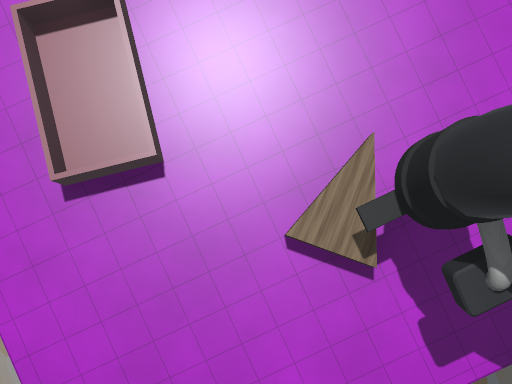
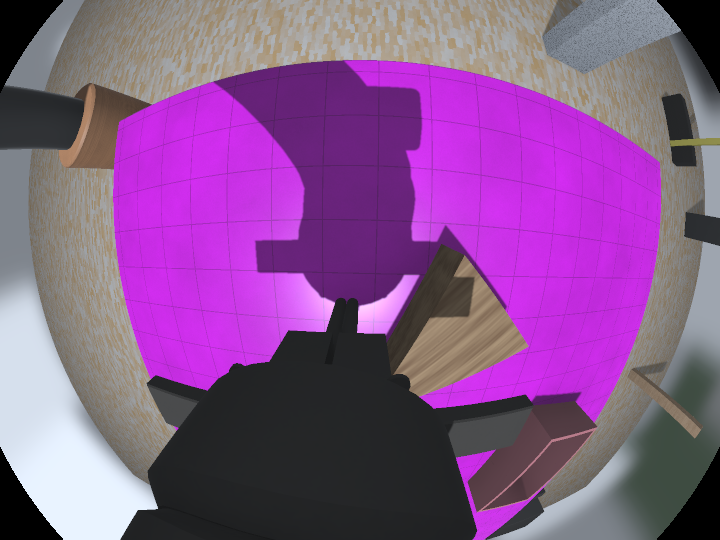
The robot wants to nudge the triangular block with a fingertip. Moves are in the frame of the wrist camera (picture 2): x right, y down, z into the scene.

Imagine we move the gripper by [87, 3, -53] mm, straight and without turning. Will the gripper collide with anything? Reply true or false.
true

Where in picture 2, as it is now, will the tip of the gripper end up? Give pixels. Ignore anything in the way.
[545, 330]

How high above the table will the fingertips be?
59 mm

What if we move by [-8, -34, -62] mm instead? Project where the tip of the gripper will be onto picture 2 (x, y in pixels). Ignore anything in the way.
[309, 233]

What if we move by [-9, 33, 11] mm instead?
[333, 358]
